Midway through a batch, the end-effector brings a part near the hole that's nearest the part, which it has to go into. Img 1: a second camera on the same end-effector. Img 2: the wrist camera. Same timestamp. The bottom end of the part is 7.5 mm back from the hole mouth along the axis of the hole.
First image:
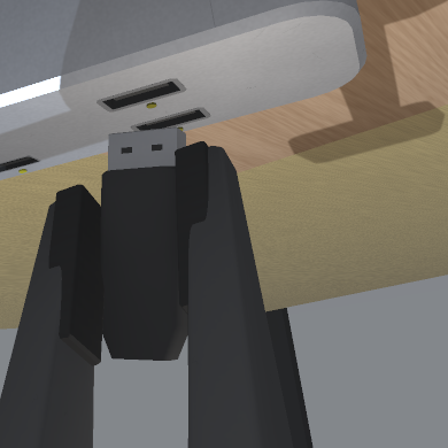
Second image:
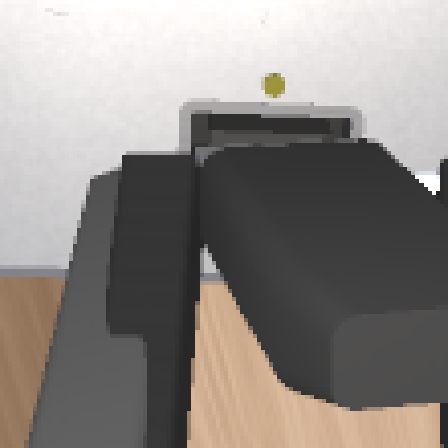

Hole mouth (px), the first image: (141, 95)
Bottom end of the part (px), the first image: (147, 133)
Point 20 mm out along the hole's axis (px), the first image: (156, 196)
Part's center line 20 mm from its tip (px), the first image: (145, 239)
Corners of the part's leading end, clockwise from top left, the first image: (108, 133), (177, 126), (186, 132), (119, 139)
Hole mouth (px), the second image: (270, 143)
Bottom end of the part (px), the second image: (274, 169)
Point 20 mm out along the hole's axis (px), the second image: (281, 217)
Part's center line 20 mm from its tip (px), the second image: (333, 245)
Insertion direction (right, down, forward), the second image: [-0.07, -0.37, 0.93]
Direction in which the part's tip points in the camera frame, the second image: [-0.25, -0.35, 0.91]
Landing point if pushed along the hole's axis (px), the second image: (271, 143)
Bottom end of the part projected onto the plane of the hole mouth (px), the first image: (141, 95)
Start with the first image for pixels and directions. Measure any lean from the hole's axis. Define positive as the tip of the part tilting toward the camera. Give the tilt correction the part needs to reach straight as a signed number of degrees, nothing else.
-5
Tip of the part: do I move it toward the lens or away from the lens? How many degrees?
Away from the lens, 5°
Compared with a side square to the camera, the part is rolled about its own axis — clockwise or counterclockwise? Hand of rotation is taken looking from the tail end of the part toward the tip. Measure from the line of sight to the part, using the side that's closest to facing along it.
Counterclockwise
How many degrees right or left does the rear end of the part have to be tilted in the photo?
9° right.
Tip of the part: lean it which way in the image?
Left
